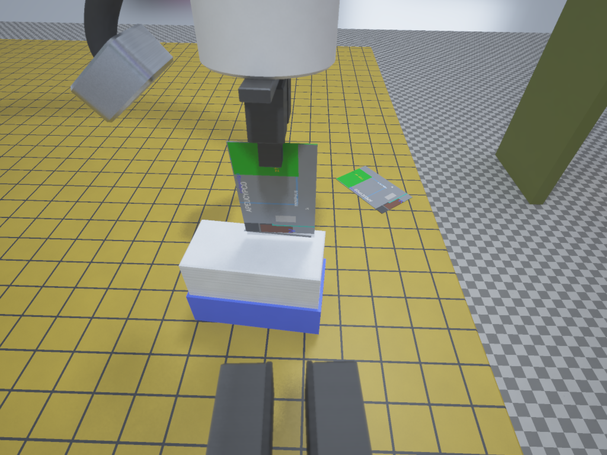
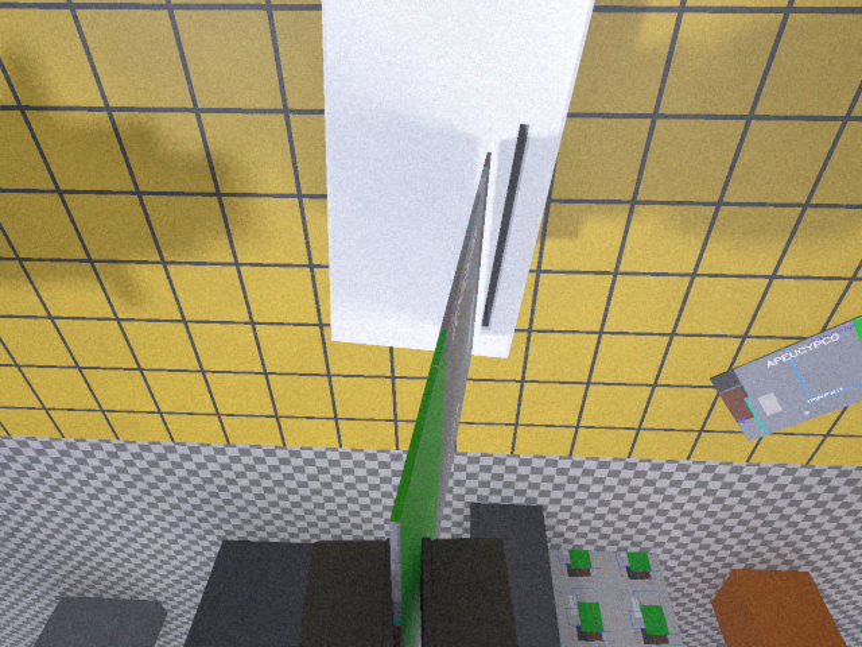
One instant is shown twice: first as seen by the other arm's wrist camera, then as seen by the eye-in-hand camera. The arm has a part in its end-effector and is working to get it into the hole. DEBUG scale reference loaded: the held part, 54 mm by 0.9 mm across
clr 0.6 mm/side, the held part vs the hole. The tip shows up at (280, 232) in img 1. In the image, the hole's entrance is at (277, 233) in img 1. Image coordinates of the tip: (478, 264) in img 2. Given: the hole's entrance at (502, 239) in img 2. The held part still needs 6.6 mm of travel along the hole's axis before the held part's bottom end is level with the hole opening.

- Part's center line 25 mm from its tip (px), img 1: (278, 211)
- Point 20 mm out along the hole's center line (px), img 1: (276, 214)
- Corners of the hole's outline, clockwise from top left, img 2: (520, 126), (529, 127), (488, 327), (481, 326)
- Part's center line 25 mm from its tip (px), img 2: (465, 328)
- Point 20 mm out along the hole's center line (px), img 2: (507, 286)
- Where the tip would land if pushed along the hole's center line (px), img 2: (478, 249)
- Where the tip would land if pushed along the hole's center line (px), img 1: (280, 238)
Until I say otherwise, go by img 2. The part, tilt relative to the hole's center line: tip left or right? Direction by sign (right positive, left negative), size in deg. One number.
7
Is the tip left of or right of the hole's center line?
Left
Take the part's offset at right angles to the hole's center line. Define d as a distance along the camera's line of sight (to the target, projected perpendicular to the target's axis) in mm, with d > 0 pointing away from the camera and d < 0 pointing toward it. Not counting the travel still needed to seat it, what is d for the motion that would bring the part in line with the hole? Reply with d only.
-2.1
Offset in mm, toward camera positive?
-2.1 mm
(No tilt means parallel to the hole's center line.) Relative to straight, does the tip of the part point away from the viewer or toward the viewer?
away
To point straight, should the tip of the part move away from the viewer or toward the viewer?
toward
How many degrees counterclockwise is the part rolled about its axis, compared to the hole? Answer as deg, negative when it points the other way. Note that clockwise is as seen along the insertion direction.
4
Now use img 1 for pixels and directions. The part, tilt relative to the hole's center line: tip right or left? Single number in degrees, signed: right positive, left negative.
2
